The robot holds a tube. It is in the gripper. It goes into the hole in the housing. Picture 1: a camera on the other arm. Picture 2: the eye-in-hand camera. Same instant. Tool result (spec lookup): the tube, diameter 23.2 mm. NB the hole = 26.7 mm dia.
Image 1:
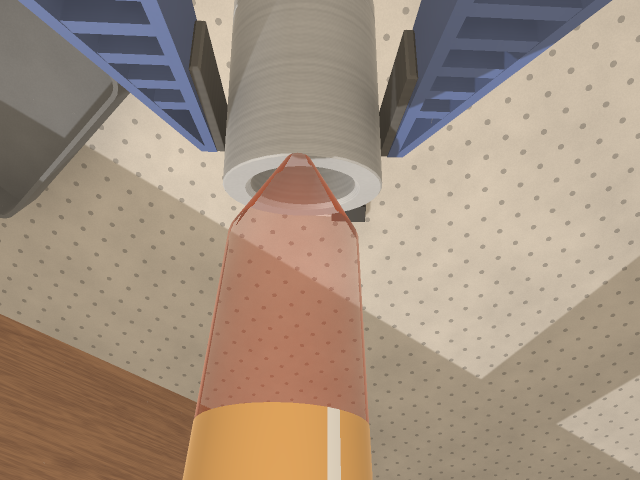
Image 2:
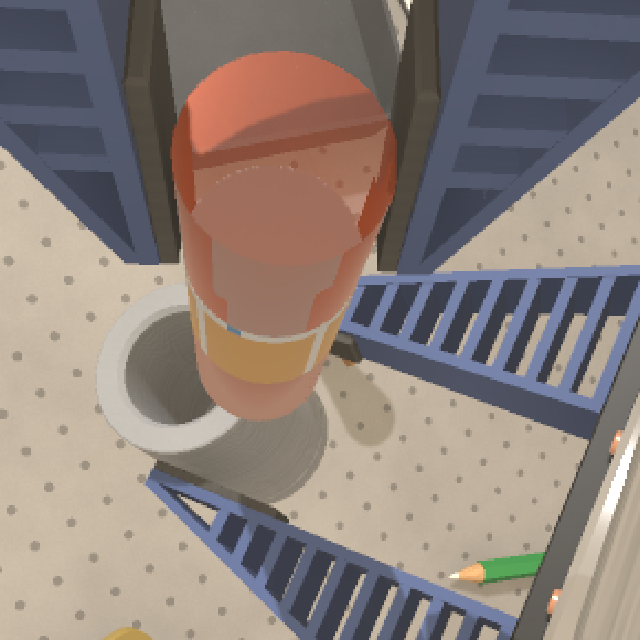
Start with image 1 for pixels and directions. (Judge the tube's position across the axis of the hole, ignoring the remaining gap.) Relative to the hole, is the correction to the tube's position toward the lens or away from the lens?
Away from the lens
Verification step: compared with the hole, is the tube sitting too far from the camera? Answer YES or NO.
NO
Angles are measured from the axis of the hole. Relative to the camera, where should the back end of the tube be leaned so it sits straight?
Away from the camera
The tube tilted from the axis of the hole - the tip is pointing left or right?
Right
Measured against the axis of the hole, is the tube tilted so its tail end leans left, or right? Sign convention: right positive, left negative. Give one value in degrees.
-2
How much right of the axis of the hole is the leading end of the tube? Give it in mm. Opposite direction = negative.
-1.1
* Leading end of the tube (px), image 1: [298, 163]
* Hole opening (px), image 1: [302, 190]
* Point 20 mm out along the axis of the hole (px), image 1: [302, 267]
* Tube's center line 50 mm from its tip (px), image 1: [283, 413]
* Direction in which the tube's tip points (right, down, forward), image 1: [0.01, -0.79, 0.61]
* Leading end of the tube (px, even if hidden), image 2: [255, 385]
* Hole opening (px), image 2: [177, 365]
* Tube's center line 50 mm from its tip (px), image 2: [265, 314]
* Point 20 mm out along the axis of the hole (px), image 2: [137, 329]
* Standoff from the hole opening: 2.2 mm
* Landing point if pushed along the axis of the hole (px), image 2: [259, 389]
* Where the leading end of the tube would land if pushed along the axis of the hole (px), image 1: [298, 153]
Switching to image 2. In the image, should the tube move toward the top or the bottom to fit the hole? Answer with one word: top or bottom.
top
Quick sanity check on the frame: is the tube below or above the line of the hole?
Below
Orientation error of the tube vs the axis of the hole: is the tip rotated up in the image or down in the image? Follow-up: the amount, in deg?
Up, 7 degrees
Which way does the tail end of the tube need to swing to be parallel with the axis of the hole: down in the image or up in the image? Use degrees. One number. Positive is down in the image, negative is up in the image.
-7
